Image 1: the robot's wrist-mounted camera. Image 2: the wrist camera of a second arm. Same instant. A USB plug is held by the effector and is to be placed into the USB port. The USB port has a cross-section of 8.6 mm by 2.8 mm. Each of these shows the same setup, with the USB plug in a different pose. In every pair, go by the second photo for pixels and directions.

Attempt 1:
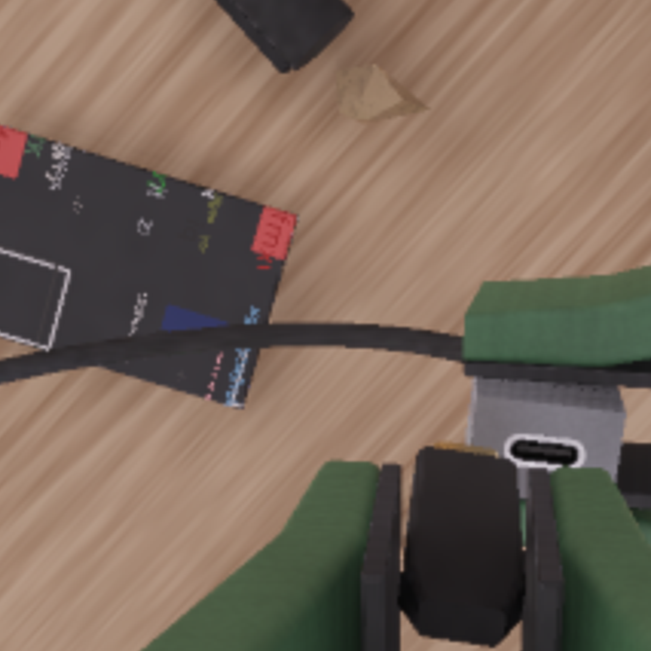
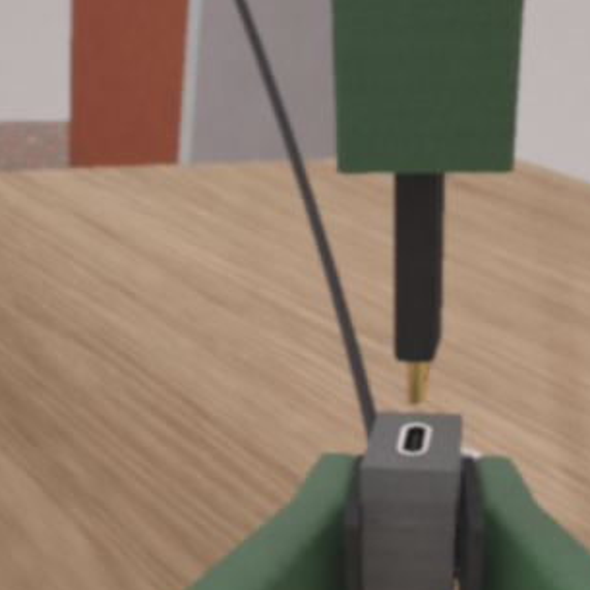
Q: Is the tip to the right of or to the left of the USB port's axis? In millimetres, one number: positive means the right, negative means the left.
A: 0.5
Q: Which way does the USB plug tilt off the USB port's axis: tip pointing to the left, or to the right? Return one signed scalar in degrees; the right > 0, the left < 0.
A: 0
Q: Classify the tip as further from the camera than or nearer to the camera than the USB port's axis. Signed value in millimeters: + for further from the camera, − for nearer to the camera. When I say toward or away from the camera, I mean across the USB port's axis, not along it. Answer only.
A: 9.7
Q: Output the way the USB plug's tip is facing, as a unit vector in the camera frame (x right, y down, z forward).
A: [0.01, 0.91, 0.42]

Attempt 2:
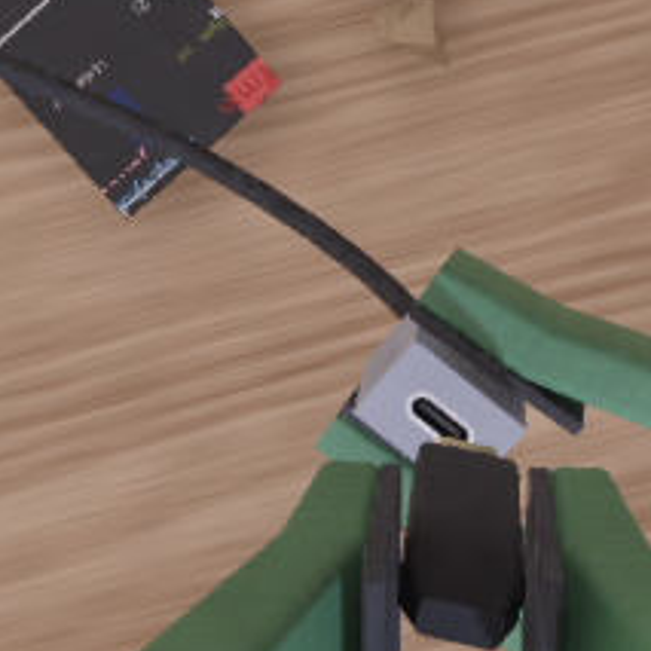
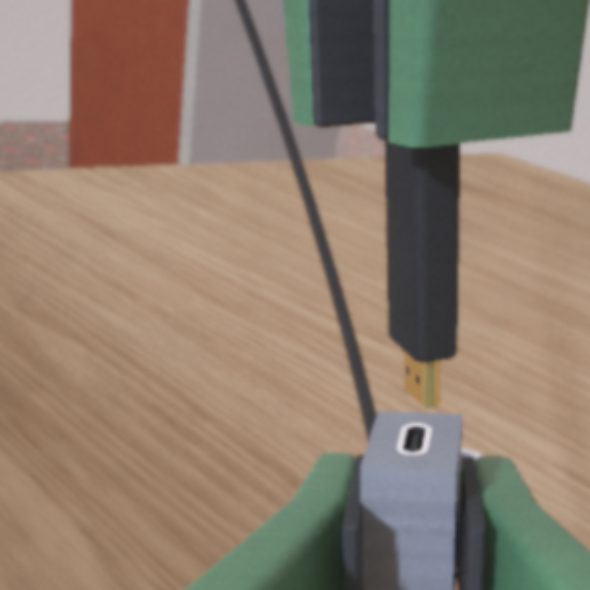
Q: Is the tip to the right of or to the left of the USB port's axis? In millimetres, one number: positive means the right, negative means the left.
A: 1.0
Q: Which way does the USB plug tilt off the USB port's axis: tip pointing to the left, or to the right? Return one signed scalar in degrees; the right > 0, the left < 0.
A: 1
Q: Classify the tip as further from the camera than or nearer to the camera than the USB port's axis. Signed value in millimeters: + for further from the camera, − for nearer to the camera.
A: -3.4
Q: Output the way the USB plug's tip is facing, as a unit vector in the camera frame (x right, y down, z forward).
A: [0.03, 0.91, 0.42]

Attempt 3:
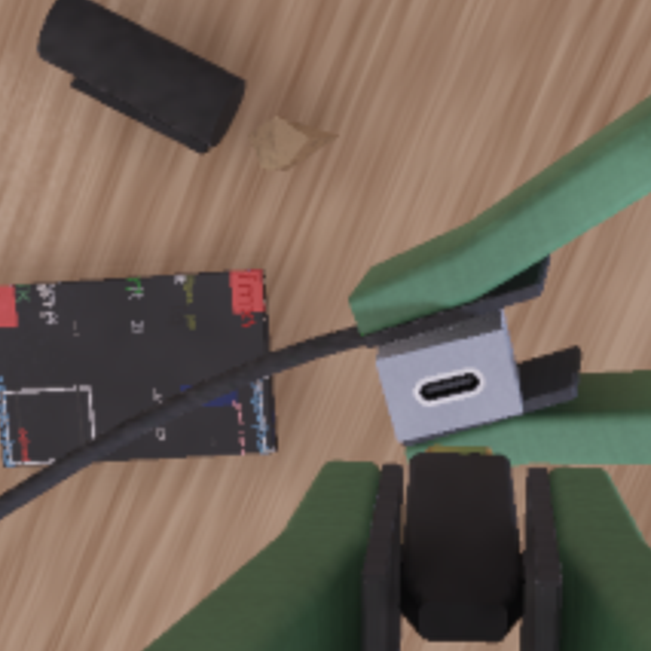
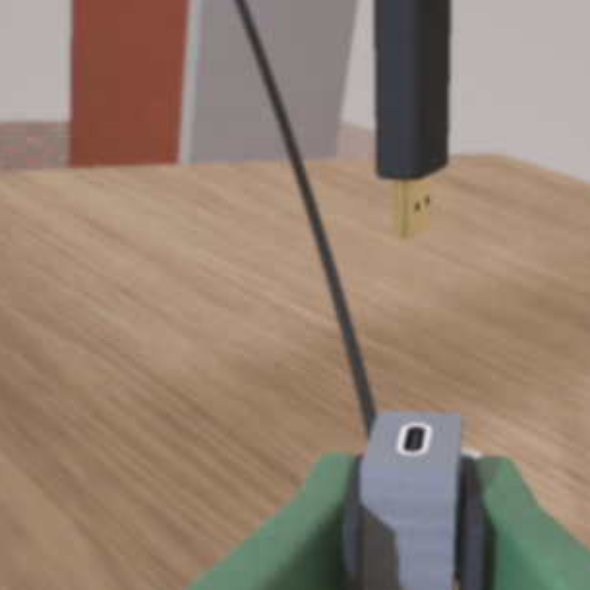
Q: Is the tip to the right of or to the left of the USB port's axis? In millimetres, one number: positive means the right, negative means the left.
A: -0.3
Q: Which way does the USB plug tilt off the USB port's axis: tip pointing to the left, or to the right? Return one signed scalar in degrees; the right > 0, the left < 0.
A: 0
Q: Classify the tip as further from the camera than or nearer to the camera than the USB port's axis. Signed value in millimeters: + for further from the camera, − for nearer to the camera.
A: -1.5
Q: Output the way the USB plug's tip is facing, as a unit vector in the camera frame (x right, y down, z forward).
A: [0.02, 0.90, 0.43]

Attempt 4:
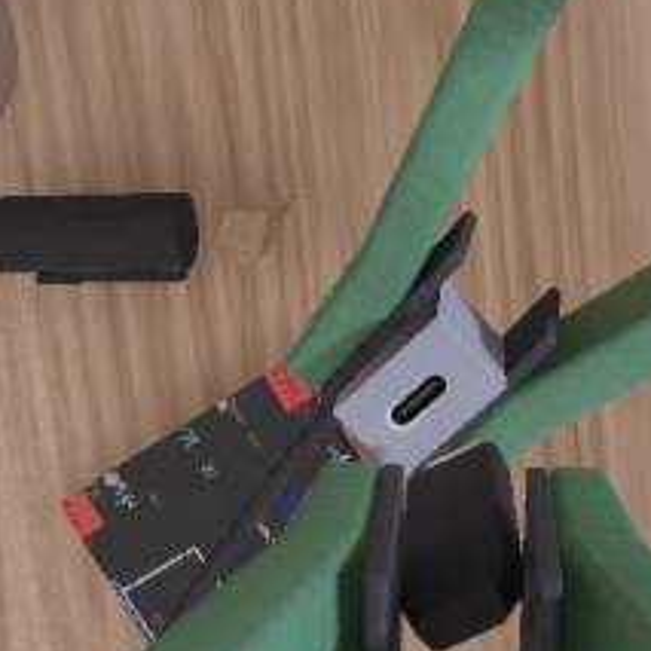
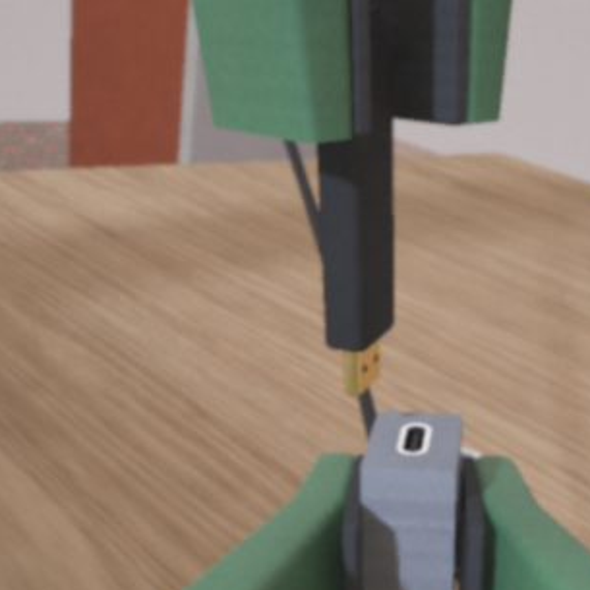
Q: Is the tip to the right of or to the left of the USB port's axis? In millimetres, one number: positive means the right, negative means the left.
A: -7.0
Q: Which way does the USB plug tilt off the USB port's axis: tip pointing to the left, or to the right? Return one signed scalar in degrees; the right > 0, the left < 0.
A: 0
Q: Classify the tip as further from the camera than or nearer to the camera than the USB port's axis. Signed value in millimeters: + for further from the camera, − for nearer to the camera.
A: 0.6
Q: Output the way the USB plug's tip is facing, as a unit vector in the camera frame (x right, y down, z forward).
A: [0.02, 0.89, 0.45]
